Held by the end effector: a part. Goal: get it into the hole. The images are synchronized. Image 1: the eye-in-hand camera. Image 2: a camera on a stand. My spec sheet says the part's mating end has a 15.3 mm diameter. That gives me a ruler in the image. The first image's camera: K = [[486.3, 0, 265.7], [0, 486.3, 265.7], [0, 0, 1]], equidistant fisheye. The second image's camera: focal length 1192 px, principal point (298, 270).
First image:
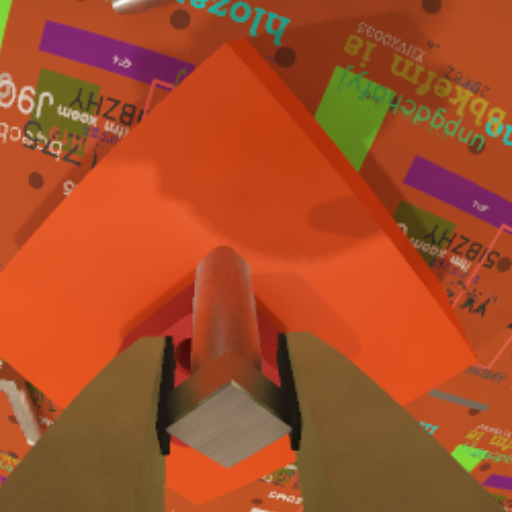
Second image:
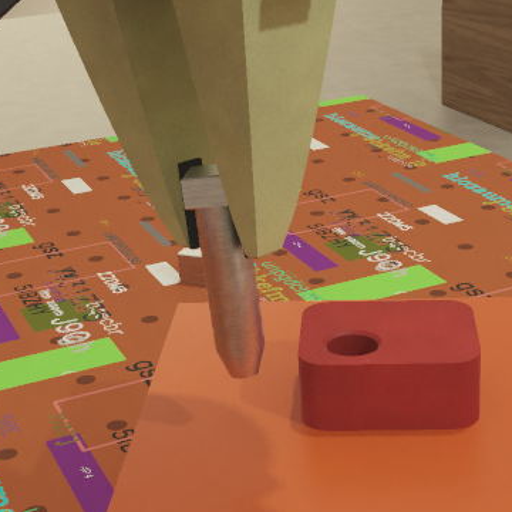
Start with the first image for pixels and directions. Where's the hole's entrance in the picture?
(199, 359)
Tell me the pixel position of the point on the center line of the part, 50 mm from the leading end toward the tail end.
(227, 377)
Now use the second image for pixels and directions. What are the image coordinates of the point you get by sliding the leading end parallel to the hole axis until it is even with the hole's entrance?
(244, 378)
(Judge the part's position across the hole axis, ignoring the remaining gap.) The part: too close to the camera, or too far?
Too close
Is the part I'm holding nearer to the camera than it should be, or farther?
It's nearer than it should be.
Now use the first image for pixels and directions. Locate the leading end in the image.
(222, 259)
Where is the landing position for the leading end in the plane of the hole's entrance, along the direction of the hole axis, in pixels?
(223, 256)
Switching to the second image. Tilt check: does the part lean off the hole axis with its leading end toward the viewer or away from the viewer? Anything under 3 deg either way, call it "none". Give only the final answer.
Toward
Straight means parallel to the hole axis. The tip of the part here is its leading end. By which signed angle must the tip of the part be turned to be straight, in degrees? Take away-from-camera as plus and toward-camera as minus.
+7°
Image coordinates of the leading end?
(244, 373)
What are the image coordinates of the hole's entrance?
(352, 342)
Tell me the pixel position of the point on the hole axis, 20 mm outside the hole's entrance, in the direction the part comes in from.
(350, 286)
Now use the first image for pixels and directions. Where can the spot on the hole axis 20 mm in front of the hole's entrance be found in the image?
(189, 399)
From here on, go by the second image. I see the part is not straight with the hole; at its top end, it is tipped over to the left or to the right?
It is tipped to the left.
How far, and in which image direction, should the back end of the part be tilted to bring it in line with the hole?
4° to the right
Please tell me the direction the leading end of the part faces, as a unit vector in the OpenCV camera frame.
[0.12, 0.95, 0.28]
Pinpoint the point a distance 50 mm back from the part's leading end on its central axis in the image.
(221, 216)
